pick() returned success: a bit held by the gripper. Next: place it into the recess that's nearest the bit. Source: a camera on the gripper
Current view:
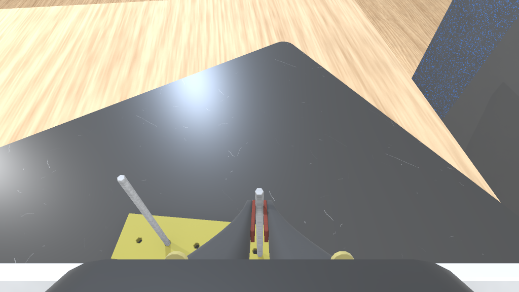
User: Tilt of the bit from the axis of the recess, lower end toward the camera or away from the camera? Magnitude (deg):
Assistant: Away, 1.2°
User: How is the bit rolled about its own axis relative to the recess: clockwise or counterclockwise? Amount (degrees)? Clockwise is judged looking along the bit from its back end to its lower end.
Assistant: Unclear from this view: probably between 21.0° clockwise and 21.0° counterclockwise. I'd look again from closer, or from another side.
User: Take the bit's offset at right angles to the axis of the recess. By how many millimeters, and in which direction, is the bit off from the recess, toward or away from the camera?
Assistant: 2.1 mm toward the camera
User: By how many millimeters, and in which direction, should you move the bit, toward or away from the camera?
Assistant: 2.1 mm away from the camera
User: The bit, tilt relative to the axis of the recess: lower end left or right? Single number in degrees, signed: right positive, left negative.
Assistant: 0.4
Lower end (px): (259, 254)
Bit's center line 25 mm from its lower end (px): (259, 240)
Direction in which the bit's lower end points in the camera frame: [0.00, 0.60, 0.80]
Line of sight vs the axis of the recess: 18.0°
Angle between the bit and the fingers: 46.0°
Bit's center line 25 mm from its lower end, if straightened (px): (260, 239)
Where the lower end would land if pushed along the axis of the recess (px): (259, 254)
